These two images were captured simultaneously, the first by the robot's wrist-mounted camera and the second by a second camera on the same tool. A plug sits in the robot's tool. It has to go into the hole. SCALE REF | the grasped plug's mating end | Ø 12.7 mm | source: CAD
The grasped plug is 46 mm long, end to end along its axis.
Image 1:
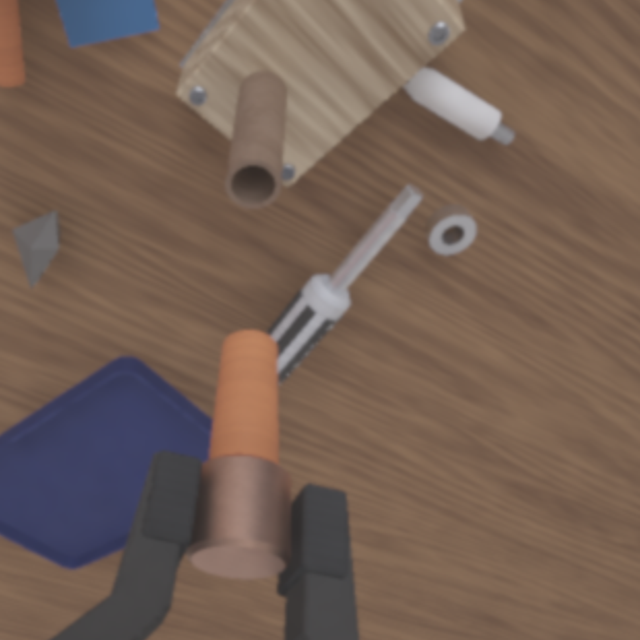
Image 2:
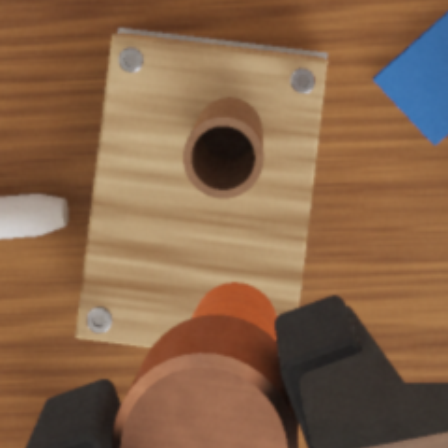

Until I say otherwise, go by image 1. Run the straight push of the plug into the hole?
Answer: No. Tilt the plug's back end 2 degrees towards the camera, pivoting on its tip. Move the plug 0.0031 m left and 0.0127 m away from the camera. Then slide it straight in.
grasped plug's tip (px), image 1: (249, 348)
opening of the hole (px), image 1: (253, 185)
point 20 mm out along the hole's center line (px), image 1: (248, 230)
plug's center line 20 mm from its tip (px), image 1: (245, 430)
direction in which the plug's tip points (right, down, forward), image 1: [0.09, -0.84, 0.53]
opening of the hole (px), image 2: (223, 158)
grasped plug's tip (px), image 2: (235, 325)
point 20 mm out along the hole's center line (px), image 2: (219, 172)
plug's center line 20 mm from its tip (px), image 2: (224, 369)
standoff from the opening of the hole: 0.0732 m
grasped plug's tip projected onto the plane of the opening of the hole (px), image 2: (242, 221)
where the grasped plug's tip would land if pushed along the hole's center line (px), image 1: (268, 145)
